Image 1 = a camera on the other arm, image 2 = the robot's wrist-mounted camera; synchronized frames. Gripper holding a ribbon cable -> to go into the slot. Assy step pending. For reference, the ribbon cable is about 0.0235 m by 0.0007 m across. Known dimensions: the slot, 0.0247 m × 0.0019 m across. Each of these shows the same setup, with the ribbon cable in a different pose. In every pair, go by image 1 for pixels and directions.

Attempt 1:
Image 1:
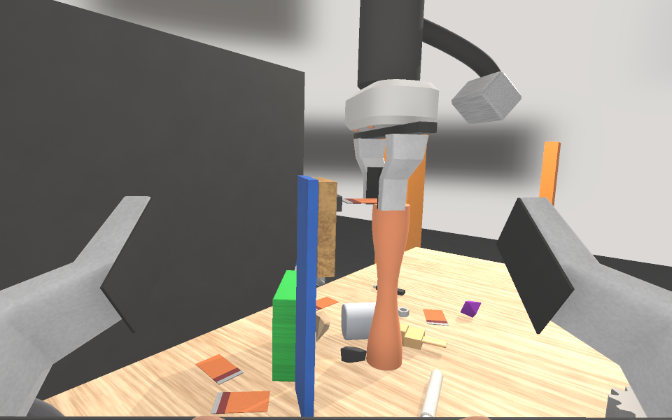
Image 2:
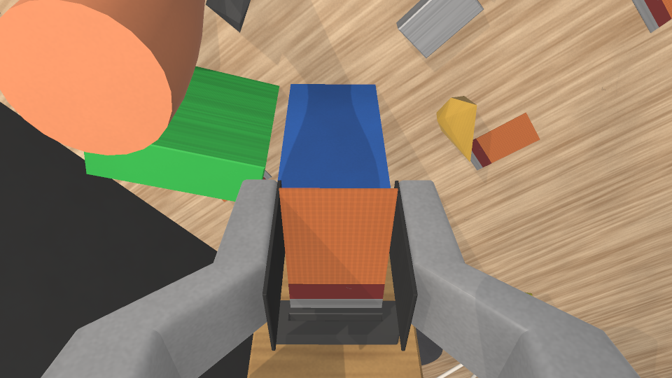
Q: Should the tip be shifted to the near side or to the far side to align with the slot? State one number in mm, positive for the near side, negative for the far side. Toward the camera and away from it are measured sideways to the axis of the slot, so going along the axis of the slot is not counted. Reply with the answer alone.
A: 0.0

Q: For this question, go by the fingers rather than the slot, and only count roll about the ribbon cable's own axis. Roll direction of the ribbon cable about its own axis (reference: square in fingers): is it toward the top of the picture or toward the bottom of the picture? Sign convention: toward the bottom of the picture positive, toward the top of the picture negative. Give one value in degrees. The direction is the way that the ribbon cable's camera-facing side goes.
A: 0

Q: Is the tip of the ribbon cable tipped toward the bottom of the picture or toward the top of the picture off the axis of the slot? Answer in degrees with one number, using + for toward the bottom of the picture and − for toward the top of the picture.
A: 0

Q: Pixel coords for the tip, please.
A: (342, 200)

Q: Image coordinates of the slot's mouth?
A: (336, 200)

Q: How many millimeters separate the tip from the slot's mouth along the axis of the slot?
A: 4.8 mm

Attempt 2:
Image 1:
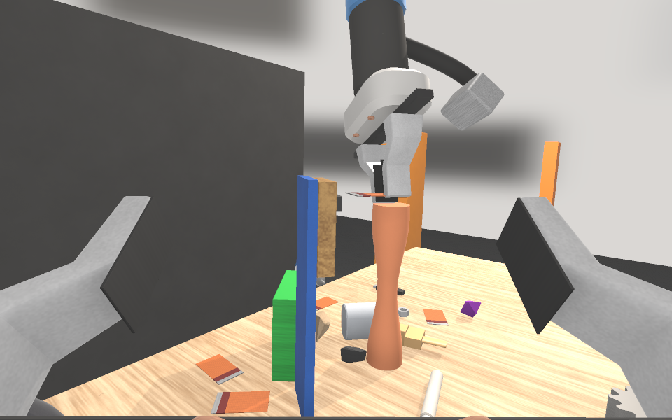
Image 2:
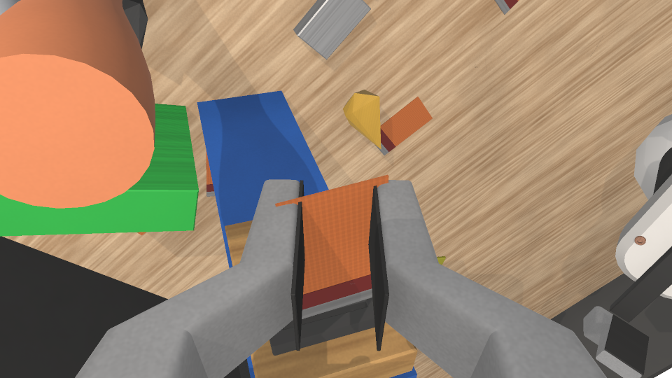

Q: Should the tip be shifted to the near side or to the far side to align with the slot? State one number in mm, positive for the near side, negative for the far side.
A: -3.1

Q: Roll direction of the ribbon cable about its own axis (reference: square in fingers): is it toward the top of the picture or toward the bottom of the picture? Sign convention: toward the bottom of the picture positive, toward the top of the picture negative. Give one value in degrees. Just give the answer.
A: 18

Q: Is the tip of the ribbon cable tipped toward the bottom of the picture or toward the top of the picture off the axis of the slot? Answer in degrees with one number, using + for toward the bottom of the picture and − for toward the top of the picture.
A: 0

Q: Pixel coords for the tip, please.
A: (351, 194)

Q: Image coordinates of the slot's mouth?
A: (336, 200)

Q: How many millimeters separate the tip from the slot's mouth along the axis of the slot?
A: 10.4 mm

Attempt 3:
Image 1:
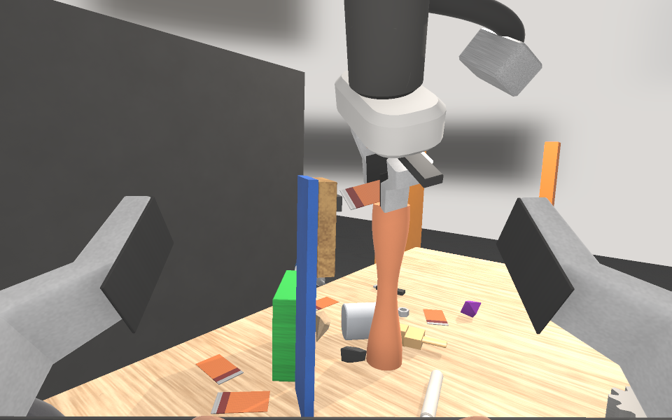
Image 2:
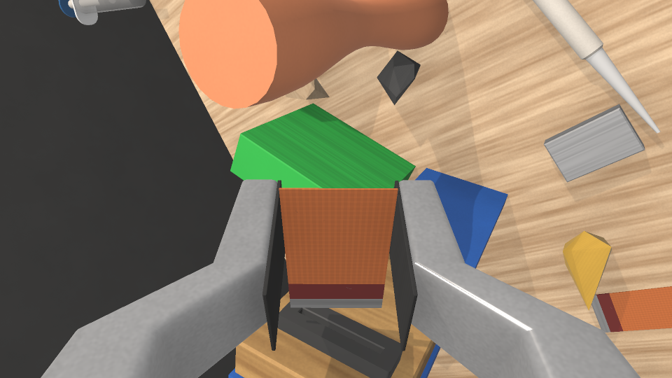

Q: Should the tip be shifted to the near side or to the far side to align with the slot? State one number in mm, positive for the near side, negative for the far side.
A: 1.9

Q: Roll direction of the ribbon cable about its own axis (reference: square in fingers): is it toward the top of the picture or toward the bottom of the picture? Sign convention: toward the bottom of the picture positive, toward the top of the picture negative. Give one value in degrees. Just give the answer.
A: 0

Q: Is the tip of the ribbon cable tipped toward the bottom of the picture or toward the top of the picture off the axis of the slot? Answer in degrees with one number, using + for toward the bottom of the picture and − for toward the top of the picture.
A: 15

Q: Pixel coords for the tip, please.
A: (345, 199)

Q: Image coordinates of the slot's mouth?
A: (336, 200)

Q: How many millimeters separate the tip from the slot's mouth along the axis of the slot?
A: 7.3 mm

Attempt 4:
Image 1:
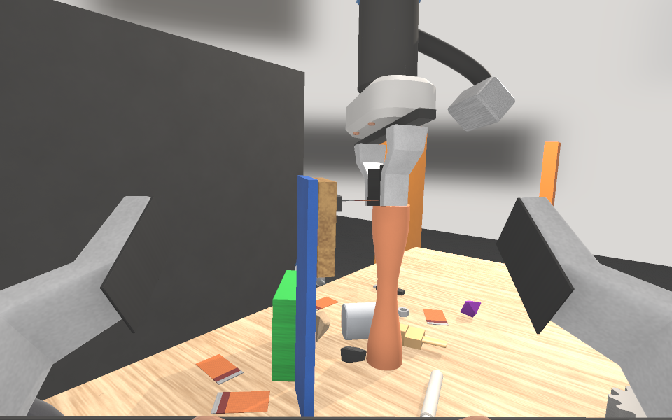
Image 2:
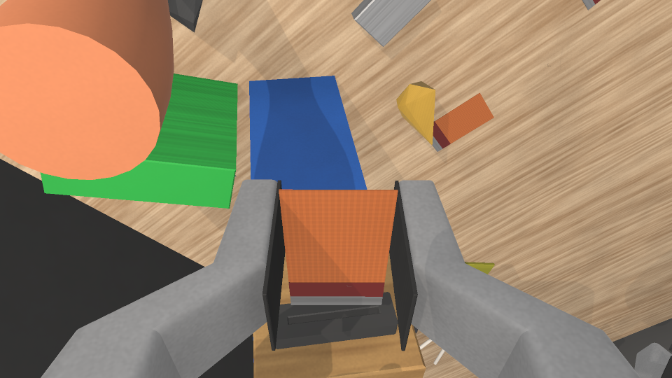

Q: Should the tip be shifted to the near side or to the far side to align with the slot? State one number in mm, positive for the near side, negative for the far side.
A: -0.4

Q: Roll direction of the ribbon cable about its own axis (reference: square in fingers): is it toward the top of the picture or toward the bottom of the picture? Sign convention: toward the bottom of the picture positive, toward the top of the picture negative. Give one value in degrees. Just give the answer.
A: 0

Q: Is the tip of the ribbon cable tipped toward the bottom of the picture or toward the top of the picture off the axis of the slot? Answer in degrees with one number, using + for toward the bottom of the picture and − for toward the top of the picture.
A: 0

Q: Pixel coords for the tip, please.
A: (344, 200)

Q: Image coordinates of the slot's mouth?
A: (336, 200)

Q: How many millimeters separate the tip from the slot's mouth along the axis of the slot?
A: 6.0 mm

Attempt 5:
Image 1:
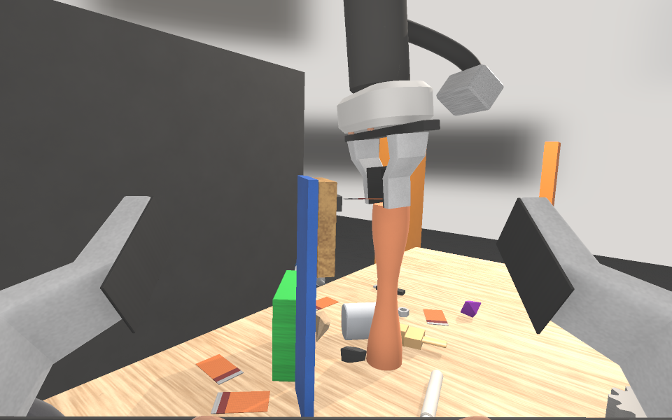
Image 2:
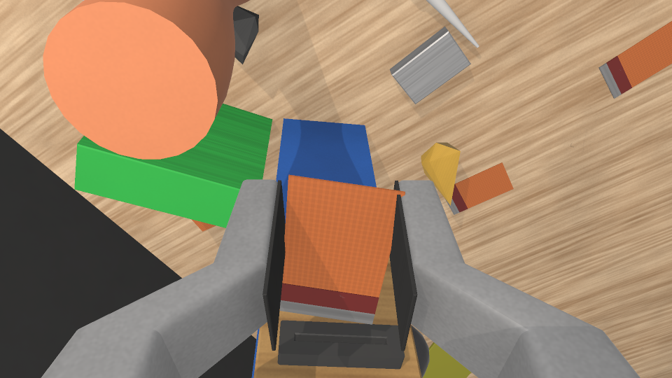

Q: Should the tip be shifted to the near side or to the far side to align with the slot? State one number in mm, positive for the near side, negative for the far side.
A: 5.0

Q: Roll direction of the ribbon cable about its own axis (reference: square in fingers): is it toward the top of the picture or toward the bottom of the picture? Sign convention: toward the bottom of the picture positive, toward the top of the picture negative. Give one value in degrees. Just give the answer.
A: -6

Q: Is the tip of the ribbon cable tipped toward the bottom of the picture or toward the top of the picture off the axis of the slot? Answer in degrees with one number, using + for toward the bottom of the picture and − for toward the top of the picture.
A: -1

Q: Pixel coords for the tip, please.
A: (347, 198)

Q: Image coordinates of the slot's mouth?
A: (336, 200)

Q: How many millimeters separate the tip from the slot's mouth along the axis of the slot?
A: 10.1 mm
